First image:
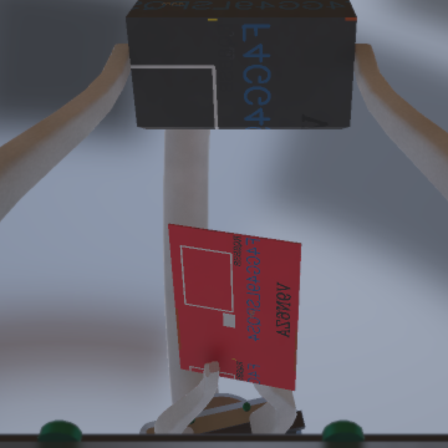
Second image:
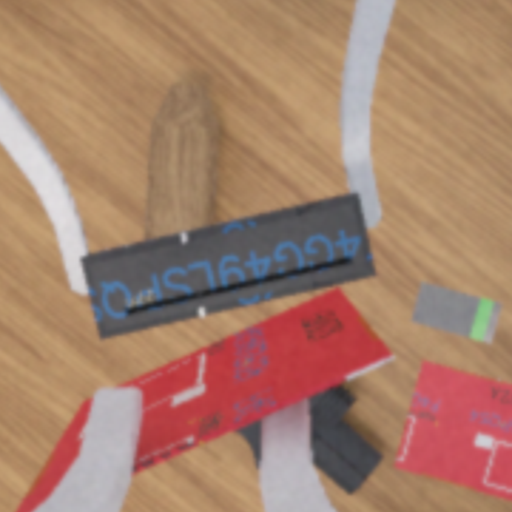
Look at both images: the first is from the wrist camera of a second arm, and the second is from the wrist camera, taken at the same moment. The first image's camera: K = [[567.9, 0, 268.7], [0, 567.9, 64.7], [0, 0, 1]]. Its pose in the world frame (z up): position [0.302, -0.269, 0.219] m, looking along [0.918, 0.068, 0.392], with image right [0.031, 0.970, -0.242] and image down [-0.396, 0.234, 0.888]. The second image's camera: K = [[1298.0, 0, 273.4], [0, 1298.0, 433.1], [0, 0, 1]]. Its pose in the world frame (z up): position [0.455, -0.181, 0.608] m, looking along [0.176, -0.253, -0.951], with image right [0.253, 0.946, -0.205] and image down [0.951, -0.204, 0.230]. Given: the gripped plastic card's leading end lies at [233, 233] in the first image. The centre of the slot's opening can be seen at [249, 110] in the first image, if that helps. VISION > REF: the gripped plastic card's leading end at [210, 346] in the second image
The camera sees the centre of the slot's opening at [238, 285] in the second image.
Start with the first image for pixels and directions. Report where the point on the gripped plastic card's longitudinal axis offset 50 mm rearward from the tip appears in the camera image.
[235, 323]
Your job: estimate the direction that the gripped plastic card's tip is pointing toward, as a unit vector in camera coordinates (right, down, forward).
[0.01, -0.90, -0.43]
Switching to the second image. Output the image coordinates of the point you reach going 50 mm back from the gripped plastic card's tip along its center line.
[205, 392]
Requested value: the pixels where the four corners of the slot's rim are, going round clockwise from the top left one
[128, 308], [346, 257], [348, 263], [130, 313]
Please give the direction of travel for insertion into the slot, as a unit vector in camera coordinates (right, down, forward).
[-0.03, -0.17, 0.98]
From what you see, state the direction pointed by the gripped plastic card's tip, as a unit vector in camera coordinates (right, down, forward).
[-0.03, -0.21, 0.98]
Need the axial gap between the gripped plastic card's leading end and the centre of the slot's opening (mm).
58 mm
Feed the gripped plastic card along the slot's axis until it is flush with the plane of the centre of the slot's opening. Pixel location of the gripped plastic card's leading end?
[215, 319]
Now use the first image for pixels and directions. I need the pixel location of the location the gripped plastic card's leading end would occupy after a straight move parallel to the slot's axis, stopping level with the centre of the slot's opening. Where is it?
[229, 101]
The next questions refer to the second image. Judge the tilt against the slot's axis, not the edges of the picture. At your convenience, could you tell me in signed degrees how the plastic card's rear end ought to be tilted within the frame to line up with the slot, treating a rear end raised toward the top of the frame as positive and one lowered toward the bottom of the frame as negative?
+2°
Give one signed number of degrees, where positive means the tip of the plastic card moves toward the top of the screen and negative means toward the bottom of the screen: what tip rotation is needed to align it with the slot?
-2
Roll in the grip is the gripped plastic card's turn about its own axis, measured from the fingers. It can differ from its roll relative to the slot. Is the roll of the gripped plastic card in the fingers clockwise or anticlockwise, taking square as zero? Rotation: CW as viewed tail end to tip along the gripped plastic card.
anticlockwise
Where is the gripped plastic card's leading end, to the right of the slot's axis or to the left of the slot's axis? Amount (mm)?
left, 6 mm
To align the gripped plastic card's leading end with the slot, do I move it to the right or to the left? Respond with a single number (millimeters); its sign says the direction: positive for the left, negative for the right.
-6
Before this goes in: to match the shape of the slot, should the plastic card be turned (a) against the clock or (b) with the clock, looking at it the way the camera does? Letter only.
b
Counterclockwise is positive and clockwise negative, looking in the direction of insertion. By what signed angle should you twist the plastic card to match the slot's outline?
-11°
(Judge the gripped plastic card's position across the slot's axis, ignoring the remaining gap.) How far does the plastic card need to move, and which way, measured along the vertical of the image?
8 mm toward the top
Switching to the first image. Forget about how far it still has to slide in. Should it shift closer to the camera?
Yes
